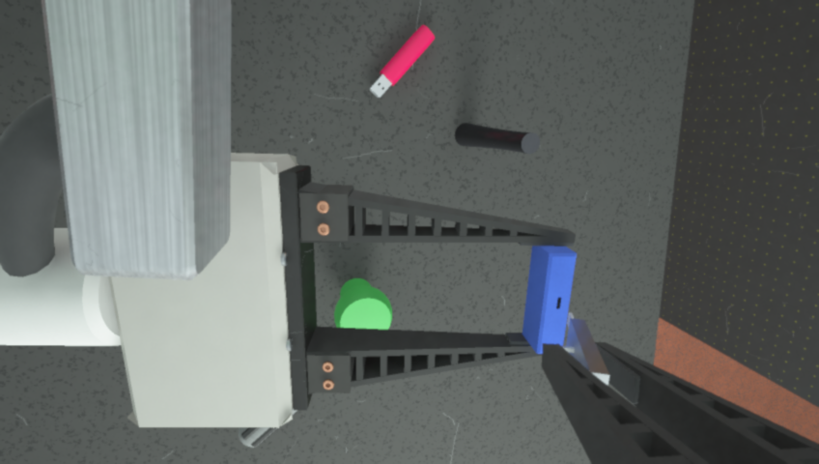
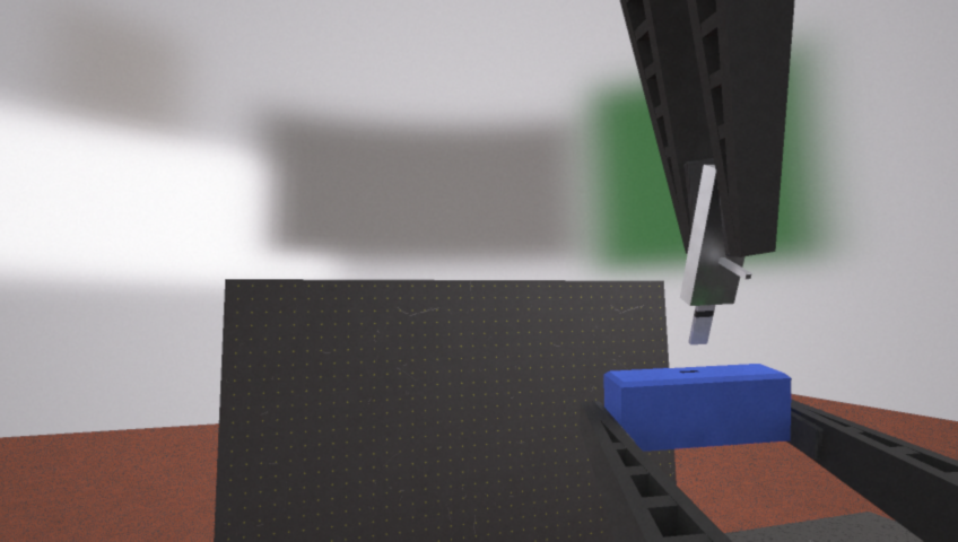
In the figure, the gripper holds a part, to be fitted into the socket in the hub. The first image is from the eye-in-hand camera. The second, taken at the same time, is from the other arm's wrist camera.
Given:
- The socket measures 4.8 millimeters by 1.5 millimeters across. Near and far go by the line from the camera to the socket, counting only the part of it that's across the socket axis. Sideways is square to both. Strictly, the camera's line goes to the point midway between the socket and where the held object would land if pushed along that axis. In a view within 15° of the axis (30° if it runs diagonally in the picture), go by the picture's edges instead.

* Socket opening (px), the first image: (558, 303)
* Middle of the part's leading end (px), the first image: (569, 318)
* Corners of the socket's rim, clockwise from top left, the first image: (557, 297), (561, 297), (560, 309), (556, 309)
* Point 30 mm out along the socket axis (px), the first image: (605, 347)
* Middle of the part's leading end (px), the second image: (697, 343)
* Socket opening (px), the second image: (689, 371)
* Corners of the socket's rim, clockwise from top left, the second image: (678, 371), (696, 370), (700, 372), (681, 373)
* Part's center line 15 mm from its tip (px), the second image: (709, 286)
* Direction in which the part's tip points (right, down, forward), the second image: [0.00, 0.93, 0.38]
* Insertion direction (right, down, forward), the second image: [0.02, 1.00, 0.07]
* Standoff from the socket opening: 6.5 mm
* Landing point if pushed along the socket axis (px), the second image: (697, 369)
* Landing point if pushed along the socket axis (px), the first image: (561, 310)
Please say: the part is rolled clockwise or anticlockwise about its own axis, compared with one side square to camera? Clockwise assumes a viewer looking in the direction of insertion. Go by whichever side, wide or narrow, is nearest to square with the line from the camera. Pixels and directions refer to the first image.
Clockwise
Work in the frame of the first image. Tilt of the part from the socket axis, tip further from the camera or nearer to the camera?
Further
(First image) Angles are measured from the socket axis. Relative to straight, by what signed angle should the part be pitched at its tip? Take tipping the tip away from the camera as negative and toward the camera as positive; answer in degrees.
+14°
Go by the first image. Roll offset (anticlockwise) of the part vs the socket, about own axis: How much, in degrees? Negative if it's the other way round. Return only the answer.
0
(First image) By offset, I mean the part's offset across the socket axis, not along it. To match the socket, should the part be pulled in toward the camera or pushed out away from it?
Pulled in
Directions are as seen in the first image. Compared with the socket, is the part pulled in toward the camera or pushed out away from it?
Pushed out
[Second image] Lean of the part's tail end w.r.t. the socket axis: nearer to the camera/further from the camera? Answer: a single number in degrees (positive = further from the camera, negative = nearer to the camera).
-16
